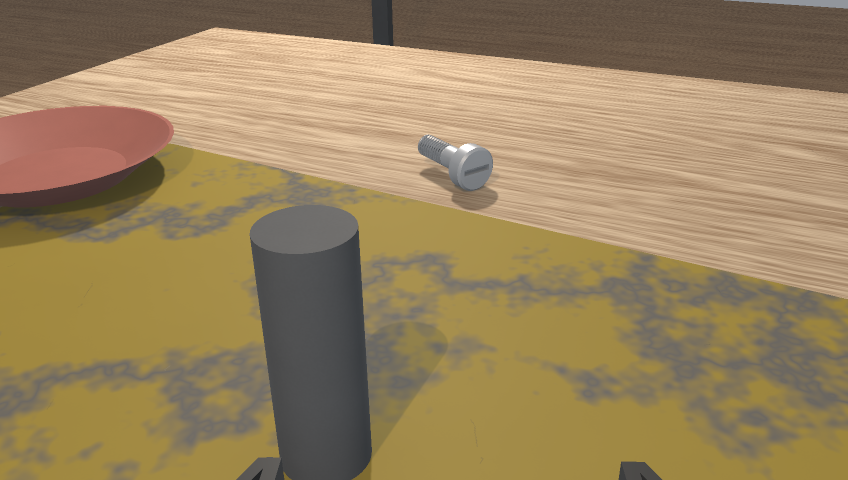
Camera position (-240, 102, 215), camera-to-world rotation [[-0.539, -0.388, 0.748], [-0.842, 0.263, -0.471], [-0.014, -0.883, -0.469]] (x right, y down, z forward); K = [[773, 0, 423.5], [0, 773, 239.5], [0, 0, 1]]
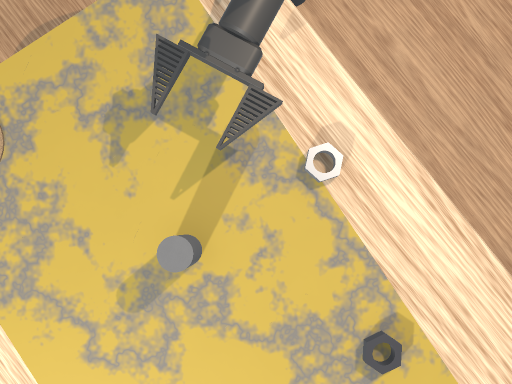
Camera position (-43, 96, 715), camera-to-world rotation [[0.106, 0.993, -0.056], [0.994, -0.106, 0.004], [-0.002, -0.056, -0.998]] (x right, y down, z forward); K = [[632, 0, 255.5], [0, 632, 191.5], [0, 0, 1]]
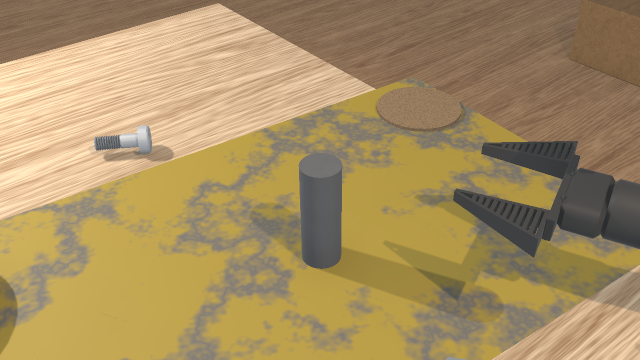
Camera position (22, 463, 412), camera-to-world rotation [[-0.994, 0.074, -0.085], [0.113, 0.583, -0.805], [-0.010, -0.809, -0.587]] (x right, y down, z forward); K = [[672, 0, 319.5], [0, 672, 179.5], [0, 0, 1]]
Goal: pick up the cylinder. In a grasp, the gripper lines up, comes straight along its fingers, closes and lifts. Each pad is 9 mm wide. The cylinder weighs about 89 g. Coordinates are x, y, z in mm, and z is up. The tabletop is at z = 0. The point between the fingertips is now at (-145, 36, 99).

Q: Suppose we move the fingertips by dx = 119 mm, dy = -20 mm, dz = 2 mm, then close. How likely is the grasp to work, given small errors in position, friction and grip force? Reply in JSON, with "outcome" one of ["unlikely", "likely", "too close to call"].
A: {"outcome": "too close to call"}

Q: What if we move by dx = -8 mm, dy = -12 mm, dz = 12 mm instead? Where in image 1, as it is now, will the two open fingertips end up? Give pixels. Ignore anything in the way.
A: (350, 431) and (701, 435)

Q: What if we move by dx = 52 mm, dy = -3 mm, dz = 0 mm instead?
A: (211, 345) and (477, 347)
